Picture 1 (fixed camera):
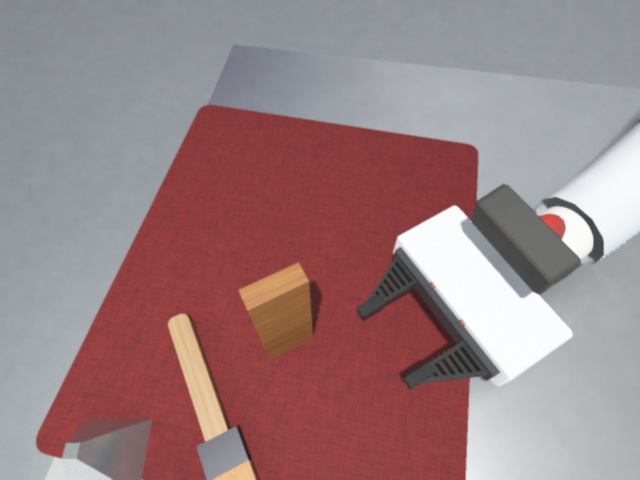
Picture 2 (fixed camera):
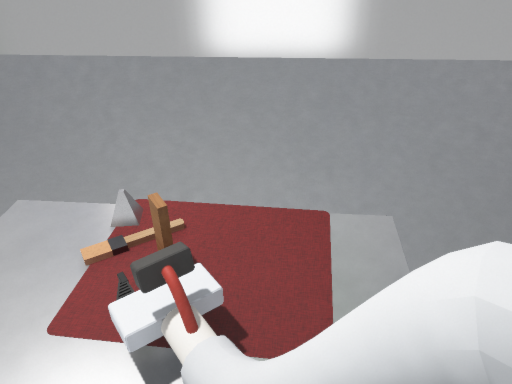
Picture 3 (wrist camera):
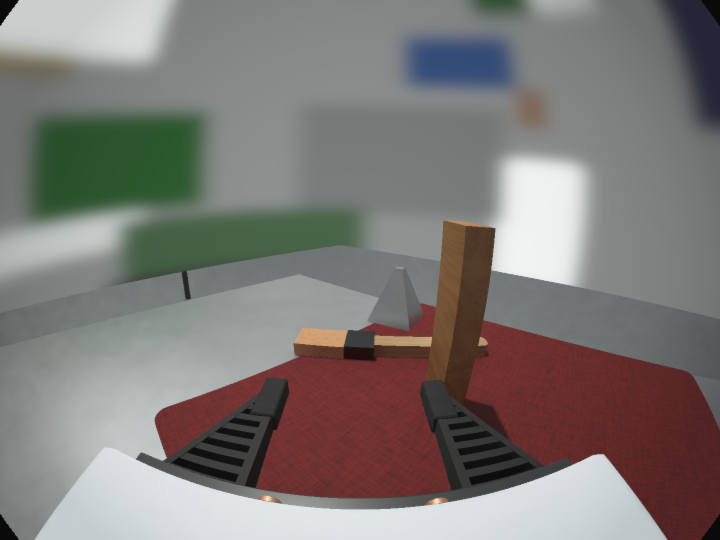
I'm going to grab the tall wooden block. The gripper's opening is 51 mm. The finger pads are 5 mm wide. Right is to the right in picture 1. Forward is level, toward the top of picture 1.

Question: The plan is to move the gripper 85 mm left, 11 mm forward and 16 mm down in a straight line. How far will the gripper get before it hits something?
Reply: About 40 mm
